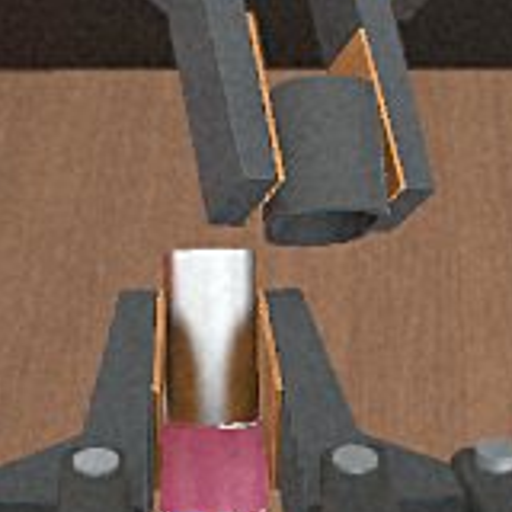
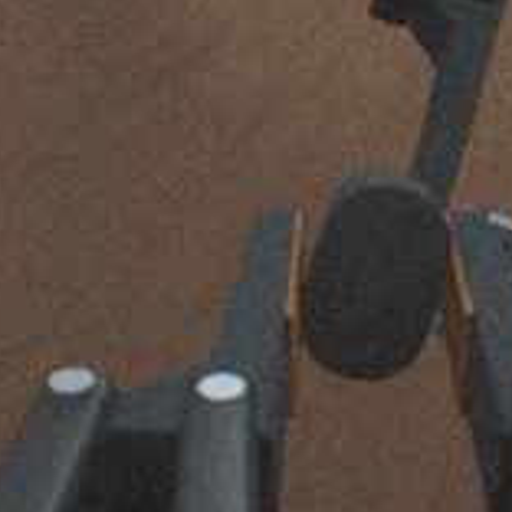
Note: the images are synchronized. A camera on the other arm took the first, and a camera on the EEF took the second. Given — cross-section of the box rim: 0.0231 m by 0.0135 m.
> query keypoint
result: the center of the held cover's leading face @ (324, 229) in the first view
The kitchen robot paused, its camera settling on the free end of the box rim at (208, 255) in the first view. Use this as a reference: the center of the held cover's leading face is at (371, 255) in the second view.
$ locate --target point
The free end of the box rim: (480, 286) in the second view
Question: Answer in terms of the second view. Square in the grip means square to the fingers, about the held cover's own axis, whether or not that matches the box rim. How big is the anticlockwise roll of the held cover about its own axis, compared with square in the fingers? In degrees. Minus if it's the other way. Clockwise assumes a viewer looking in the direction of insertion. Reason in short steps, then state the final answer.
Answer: Across its leading end, its midline runs from (316, 240) to (425, 270)
Square in the fingers, that would run from (313, 255) to (428, 255)
So it's rolled about 16° clockwise
Answer: -16
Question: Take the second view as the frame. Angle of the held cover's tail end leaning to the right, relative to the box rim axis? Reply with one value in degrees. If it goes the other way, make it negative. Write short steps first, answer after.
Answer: Leading end at (371, 255)
20 mm back along its center line: (375, 284)
If it were straight, that would be at (379, 267)
The difference has a component of 3.7 px to the left
At about 7.59 px/mm, that's 3.7 / 7.59 = 0.5 mm
Its tail end leans asin(0.5 / 20) = 1° that way, so its leading end points to the right
Answer: -1
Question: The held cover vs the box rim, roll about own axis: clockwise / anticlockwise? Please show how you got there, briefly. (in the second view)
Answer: Across its leading end, its midline runs from (316, 240) to (425, 270)
Matched to the box rim, that would run from (316, 238) to (425, 272)
So it's rolled about 2° anticlockwise
Answer: anticlockwise
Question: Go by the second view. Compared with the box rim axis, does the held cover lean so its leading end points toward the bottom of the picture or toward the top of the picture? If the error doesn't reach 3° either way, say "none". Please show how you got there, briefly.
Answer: Leading end at (371, 255)
20 mm back along its center line: (375, 284)
If it were straight, that would be at (379, 267)
The difference has a component of 17.5 px toward the bottom of the picture
At about 7.49 px/mm, that's 17.5 / 7.49 = 2.3 mm
Its tail end leans asin(2.3 / 20) = 7° that way, so its leading end points toward the top of the picture
Answer: up
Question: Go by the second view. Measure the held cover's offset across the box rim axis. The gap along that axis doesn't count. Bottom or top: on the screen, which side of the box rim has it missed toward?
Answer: top
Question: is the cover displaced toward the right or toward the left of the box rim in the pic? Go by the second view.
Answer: toward the left
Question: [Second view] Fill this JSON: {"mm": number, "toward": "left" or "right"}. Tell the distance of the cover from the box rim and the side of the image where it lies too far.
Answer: {"mm": 17.3, "toward": "left"}
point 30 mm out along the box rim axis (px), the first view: (204, 66)
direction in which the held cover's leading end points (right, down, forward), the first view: [0.03, 0.94, -0.35]
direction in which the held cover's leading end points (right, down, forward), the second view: [0.02, 0.04, 1.00]
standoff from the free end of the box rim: 3.7 mm
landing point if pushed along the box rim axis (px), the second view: (369, 253)
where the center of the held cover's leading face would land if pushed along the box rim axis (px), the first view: (325, 253)
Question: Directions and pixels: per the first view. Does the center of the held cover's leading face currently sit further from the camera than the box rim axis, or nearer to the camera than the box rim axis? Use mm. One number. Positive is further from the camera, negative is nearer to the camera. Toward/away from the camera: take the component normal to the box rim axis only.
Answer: +2.4
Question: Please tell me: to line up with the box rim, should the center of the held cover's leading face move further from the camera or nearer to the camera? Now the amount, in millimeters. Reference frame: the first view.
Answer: 2.4 mm nearer
